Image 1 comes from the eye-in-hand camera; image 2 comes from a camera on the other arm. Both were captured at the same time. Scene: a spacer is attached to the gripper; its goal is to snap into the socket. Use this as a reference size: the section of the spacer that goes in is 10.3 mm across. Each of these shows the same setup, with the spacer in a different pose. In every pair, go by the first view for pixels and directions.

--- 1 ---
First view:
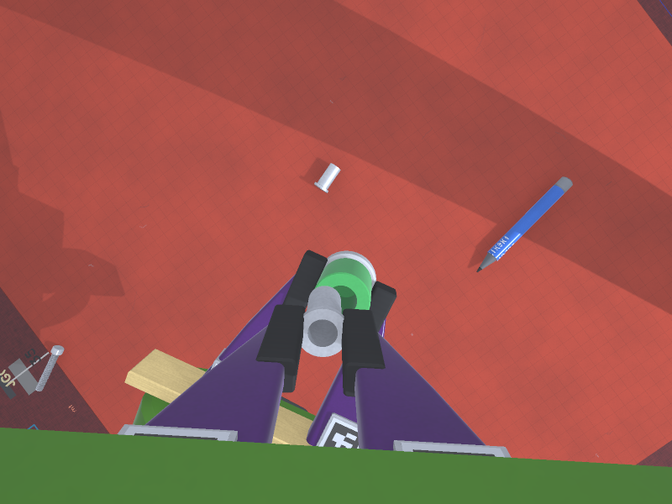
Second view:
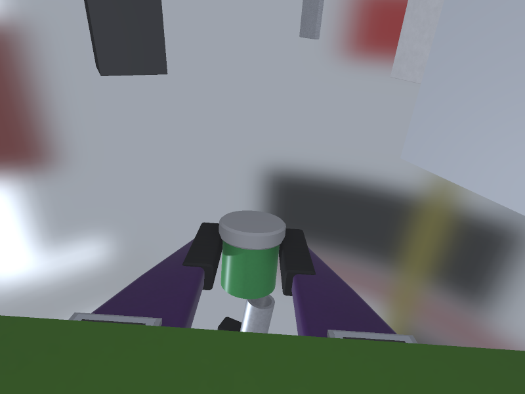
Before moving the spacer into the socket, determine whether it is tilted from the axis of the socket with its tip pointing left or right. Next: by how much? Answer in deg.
6.2° left
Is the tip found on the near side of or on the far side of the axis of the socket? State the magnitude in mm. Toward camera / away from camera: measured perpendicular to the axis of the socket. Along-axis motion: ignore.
0.5 mm to the near side
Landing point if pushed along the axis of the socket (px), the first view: x=327, y=294
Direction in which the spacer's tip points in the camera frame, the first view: [0.00, -0.26, 0.97]

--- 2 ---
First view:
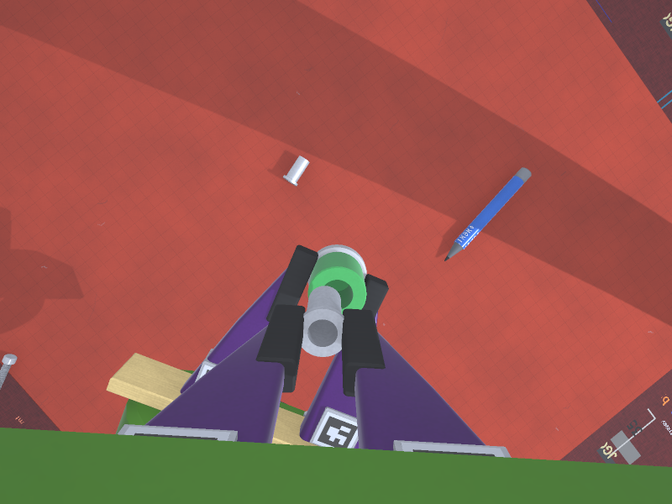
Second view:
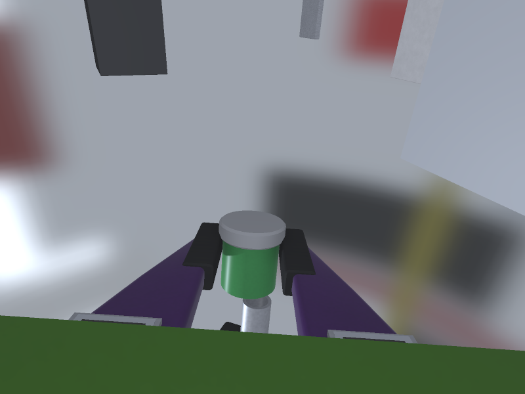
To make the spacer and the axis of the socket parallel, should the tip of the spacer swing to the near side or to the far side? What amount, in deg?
0.1° to the near side
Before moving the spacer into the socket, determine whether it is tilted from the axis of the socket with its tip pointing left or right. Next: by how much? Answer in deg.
0.1° left
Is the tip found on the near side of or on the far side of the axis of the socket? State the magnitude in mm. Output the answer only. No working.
0.1 mm to the far side
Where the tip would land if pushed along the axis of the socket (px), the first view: x=325, y=294
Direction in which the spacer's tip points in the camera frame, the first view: [0.00, -0.26, 0.97]

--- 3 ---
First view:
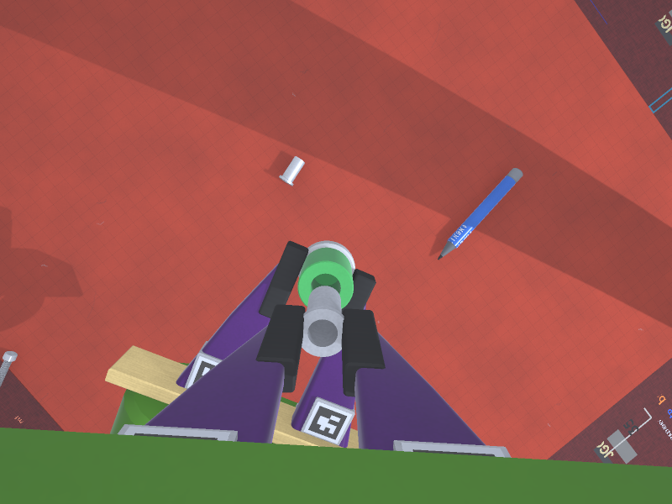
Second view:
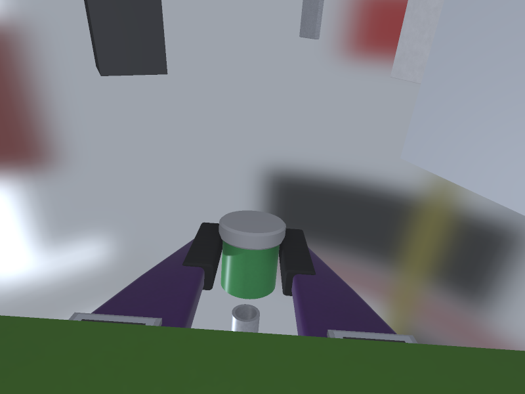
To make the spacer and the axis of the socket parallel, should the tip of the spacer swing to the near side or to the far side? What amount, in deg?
0.0°
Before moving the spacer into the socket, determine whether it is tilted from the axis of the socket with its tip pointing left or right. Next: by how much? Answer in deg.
0.0°
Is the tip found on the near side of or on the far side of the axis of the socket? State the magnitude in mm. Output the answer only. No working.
0.0 mm
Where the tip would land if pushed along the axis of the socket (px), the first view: x=325, y=288
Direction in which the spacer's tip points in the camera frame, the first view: [0.00, -0.26, 0.97]

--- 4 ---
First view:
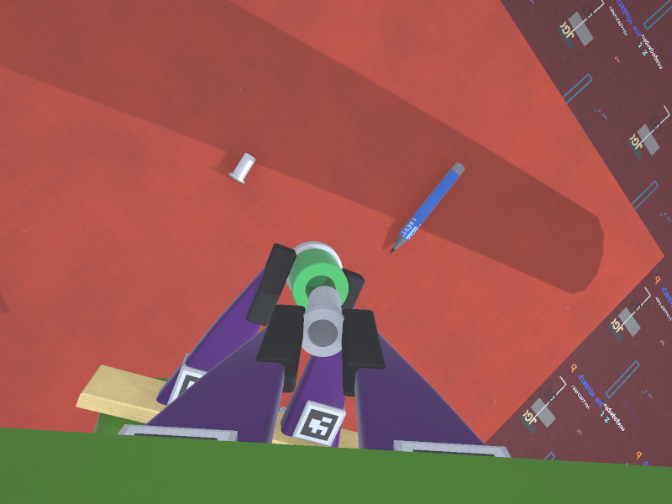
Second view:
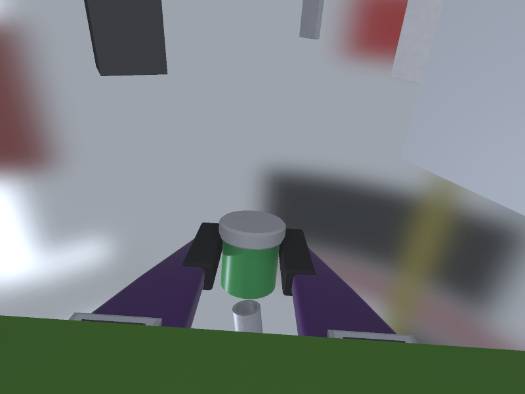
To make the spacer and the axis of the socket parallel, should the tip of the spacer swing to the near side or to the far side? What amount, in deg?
3.9° to the near side
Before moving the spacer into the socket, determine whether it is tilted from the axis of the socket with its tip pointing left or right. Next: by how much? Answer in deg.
9.0° right
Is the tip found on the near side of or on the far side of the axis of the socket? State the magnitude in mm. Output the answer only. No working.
0.0 mm
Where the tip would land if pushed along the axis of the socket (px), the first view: x=320, y=290
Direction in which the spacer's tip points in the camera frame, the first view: [0.00, -0.26, 0.97]
